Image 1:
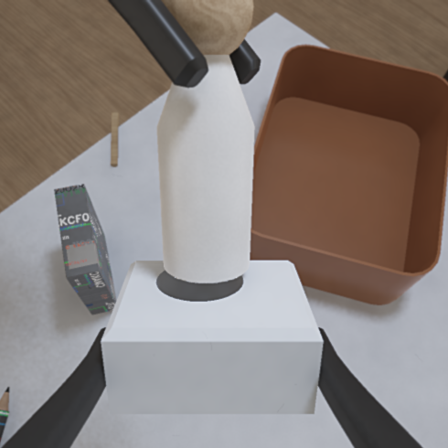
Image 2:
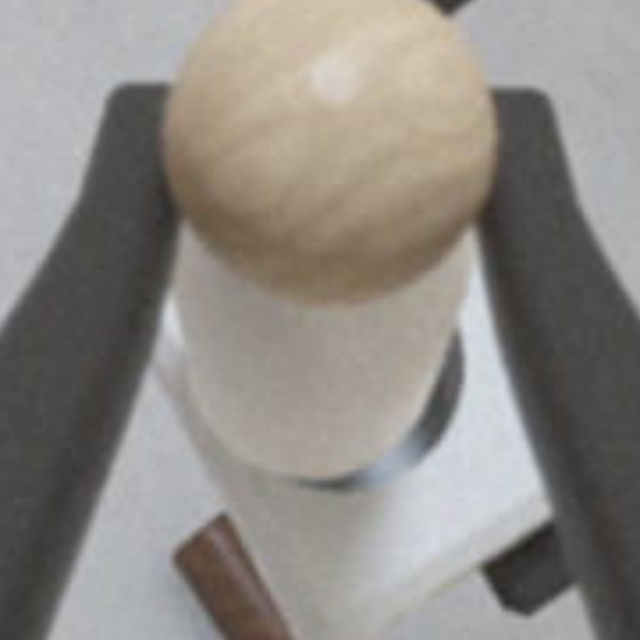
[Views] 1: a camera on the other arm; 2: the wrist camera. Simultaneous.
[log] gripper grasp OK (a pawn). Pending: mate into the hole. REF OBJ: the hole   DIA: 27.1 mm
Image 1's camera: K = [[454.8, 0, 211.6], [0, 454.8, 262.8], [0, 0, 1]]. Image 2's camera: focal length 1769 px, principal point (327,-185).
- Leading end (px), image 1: (206,264)
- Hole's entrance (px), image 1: (199,280)
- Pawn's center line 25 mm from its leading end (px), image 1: (206,185)
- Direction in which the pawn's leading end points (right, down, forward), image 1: [0.00, 0.91, 0.42]
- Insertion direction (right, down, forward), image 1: [0.00, 0.91, 0.42]
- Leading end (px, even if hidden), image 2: (311,348)
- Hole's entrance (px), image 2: (341,360)
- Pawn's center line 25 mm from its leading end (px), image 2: (316,290)
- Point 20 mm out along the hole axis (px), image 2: (348,317)
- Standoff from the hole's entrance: 4.1 mm
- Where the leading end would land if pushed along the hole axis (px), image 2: (310,356)
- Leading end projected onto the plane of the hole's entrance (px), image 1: (206,276)
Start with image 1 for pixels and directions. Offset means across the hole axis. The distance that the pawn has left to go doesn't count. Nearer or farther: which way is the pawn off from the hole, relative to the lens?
Farther
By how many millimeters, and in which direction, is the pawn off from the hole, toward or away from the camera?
2.7 mm away from the camera
